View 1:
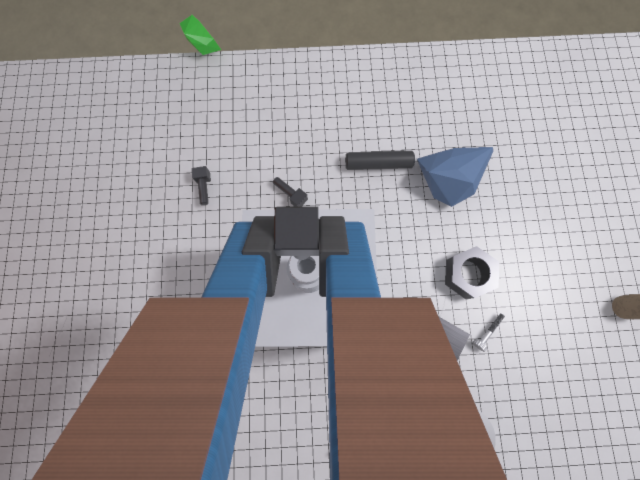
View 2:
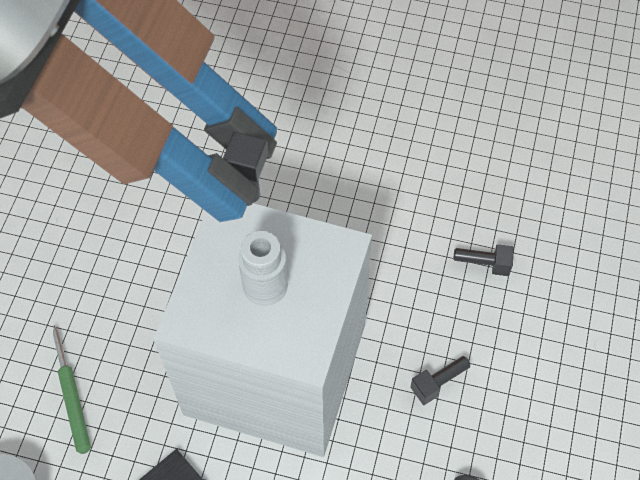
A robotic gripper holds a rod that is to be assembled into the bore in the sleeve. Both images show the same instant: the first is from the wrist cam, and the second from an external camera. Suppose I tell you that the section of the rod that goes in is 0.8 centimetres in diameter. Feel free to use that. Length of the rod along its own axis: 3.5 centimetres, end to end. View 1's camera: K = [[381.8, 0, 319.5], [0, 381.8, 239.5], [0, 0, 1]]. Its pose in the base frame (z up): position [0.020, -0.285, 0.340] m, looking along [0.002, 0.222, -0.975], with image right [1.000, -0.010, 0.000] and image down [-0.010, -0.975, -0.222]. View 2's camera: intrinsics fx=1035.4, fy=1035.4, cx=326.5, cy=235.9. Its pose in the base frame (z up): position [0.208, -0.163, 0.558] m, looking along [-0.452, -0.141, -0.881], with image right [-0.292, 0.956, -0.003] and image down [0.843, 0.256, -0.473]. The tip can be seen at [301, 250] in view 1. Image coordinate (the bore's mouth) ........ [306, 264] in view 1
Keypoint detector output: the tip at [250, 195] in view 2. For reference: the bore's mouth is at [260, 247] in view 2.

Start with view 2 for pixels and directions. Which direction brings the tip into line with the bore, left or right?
right
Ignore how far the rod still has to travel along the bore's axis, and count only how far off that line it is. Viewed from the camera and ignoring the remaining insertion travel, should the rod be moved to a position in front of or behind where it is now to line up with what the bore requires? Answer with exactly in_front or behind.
in_front
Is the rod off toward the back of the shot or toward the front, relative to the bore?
Toward the back
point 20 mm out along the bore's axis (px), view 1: [304, 257]
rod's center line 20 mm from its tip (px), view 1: [298, 238]
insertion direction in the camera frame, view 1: [0.00, 0.22, 0.97]
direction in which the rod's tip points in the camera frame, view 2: [0.00, 0.47, 0.88]
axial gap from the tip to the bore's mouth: 44.1 mm
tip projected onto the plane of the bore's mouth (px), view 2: [257, 246]
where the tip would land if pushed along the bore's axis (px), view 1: [305, 267]
